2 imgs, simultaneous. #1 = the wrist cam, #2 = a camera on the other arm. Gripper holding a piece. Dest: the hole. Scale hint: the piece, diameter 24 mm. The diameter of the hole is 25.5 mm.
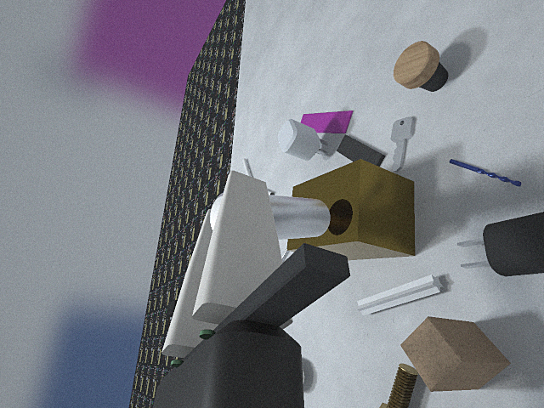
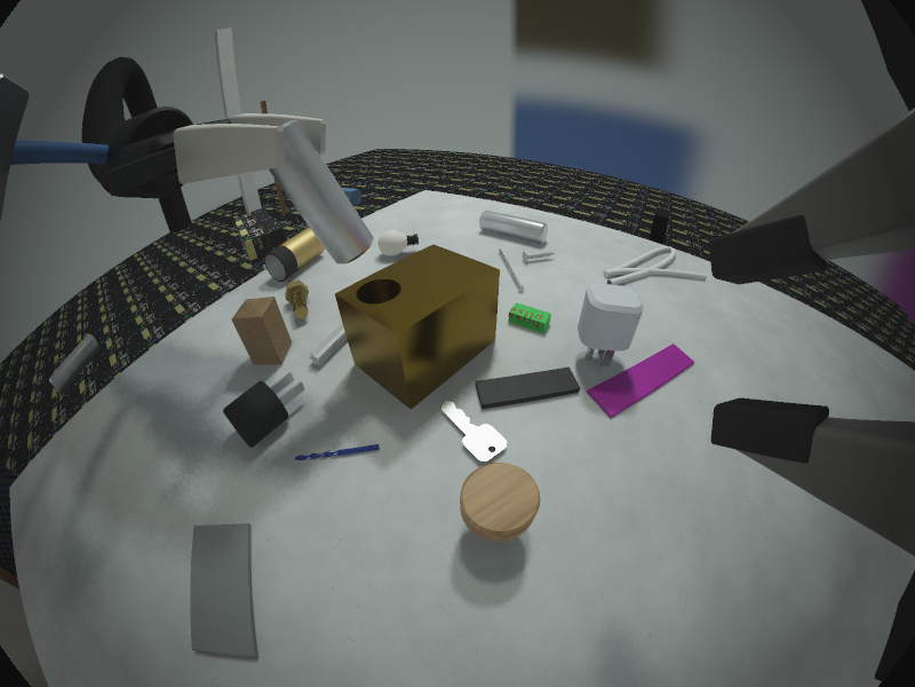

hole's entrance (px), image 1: (339, 217)
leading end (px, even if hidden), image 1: (315, 217)
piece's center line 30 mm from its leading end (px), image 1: (285, 217)
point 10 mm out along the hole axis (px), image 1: (328, 213)
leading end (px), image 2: (356, 251)
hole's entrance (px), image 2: (378, 290)
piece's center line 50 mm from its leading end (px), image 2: (302, 174)
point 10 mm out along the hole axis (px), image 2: (375, 275)
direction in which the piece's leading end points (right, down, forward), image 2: [0.42, 0.66, 0.63]
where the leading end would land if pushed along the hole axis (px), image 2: (363, 290)
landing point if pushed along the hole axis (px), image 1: (344, 225)
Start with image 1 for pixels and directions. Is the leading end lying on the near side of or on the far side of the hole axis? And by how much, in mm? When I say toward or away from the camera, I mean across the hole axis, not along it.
near side, 7.4 mm
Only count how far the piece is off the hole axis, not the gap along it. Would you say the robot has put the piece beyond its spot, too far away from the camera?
No
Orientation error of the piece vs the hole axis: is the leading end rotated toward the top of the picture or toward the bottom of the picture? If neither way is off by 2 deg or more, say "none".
up
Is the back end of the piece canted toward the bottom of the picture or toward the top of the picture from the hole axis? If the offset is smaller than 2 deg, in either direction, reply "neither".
down
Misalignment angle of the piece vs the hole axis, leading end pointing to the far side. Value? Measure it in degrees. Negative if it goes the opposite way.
22
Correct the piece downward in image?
No
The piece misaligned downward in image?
Yes
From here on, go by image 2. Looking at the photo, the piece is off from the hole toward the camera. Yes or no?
No
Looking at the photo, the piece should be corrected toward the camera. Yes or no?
Yes
